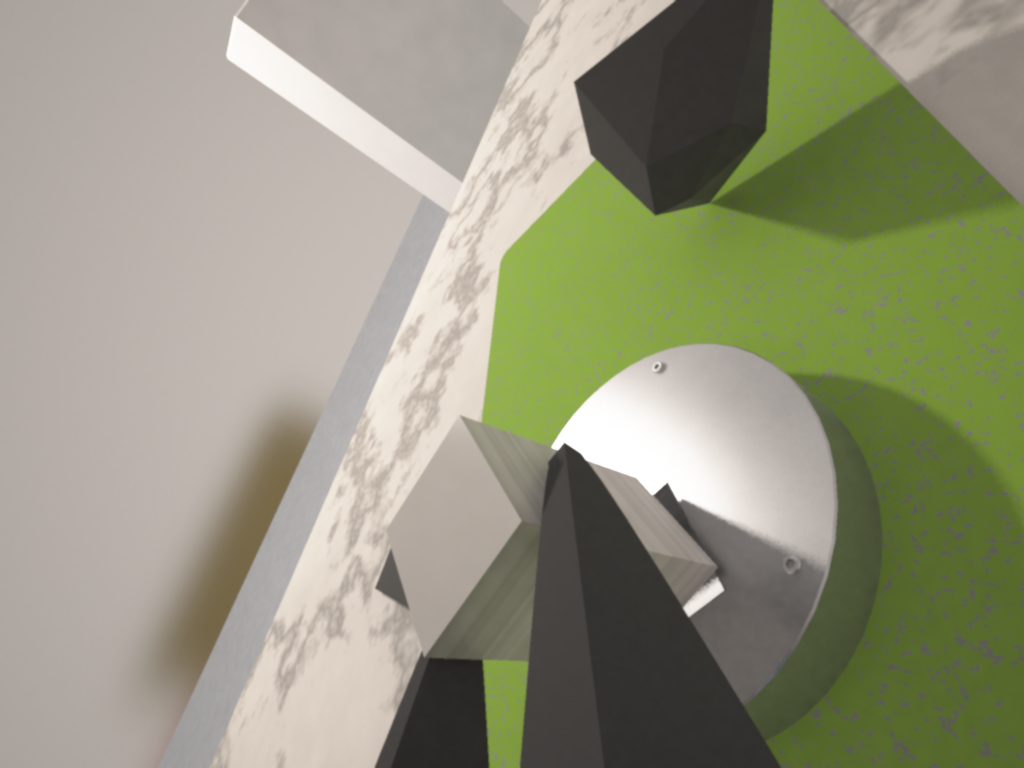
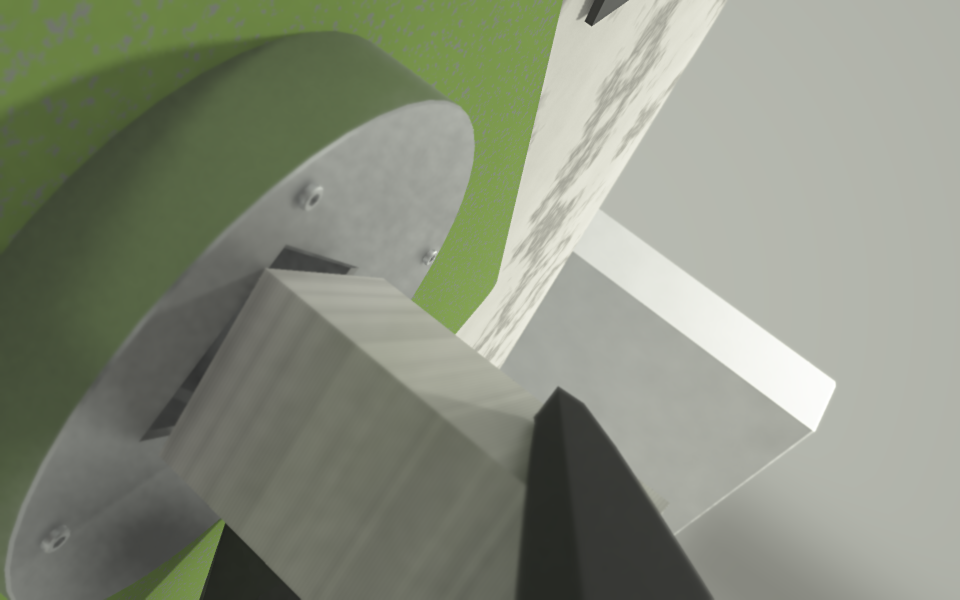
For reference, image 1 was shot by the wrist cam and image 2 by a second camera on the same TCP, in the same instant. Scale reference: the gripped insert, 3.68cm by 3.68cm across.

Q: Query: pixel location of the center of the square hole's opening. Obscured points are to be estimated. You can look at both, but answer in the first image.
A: [645, 570]
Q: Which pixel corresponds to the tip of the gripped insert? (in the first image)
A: [635, 565]
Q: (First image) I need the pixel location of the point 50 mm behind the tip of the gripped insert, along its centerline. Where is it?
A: [504, 538]
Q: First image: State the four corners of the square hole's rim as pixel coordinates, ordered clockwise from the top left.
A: [587, 556], [666, 485], [721, 589], [622, 664]
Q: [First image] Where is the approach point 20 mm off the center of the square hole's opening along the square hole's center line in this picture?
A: [596, 549]
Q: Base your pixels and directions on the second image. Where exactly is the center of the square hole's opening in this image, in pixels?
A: [262, 343]
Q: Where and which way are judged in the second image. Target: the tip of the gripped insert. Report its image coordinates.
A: [280, 358]
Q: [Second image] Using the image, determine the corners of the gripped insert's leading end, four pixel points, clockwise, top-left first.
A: [265, 268], [383, 278], [292, 426], [158, 454]
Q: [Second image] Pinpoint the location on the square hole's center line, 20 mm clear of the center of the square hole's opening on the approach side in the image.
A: [346, 413]
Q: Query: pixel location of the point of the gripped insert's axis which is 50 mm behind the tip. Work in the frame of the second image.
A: [491, 544]
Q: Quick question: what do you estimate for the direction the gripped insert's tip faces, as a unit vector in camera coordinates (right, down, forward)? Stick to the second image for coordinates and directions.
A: [-0.75, -0.57, 0.33]
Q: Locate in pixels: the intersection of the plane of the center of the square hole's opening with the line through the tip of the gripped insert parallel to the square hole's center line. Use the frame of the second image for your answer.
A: [262, 344]
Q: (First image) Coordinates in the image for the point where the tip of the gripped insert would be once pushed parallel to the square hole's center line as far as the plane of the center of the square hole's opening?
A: [645, 570]
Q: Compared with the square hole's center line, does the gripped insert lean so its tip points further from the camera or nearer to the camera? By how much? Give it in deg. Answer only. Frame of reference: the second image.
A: further, 10 degrees
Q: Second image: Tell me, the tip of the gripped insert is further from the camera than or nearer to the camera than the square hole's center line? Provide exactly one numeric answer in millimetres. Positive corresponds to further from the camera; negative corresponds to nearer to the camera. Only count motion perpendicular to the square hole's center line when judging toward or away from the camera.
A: 0.1
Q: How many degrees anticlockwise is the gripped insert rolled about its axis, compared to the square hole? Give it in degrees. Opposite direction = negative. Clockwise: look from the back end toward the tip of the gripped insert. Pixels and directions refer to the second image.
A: 10
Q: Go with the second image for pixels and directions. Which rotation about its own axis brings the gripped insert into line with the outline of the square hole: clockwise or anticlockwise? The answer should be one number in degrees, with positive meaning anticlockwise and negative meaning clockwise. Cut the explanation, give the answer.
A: -10
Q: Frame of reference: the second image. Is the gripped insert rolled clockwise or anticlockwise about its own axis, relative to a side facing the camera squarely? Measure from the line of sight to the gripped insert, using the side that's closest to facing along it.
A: anticlockwise
